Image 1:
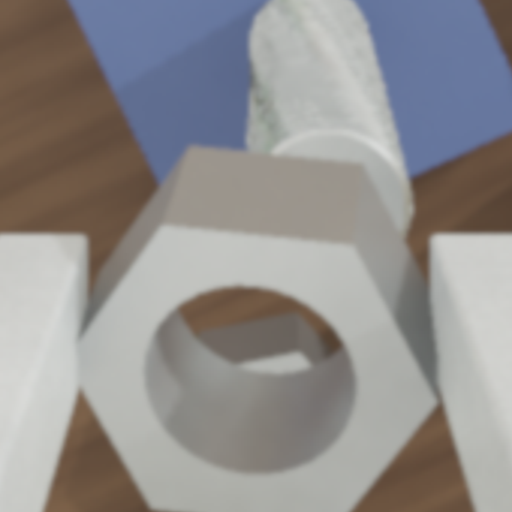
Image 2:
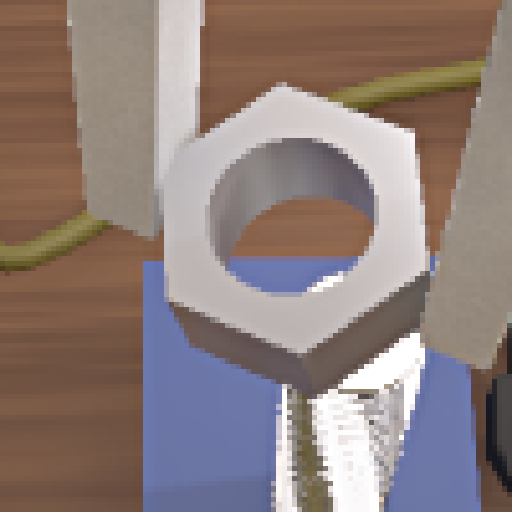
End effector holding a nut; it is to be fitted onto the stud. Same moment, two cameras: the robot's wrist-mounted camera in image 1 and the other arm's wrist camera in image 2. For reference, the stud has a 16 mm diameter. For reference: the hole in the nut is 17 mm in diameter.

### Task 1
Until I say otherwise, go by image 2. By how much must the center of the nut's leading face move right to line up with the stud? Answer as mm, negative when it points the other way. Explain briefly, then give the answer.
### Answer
Leading end at (308, 268), stud at (357, 330)
Gap along the axis ≈ 13.6 mm
Pushed straight on, it lands at (302, 326)
Its miss has a component of 55.1 px left
Scale that way ≈ 8.91 px/mm
Offset = 55.1 / 8.91 = 6.2 mm
So: 6.2
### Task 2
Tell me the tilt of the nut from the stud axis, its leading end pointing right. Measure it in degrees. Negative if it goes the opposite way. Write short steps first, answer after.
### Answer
Leading end at (308, 268)
10 mm back along its center line: (295, 229)
If it were straight, that would be at (312, 221)
The difference has a component of 15.4 px left
At about 9.97 px/mm, that's 15.4 / 9.97 = 1.5 mm
Its back end leans asin(1.5 / 10) = 9° that way, so its leading end points right
So: 9
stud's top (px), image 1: (329, 207)
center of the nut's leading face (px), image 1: (268, 286)
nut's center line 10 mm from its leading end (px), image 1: (254, 354)
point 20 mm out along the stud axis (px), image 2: (371, 243)
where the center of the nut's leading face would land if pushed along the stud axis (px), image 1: (267, 228)
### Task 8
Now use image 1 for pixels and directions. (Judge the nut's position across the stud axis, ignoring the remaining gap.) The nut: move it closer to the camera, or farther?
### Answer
Closer
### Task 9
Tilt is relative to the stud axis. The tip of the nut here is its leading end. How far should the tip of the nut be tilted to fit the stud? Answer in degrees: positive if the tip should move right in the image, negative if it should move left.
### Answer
-7°
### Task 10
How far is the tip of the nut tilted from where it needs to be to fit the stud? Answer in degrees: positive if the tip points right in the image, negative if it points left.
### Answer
+7°
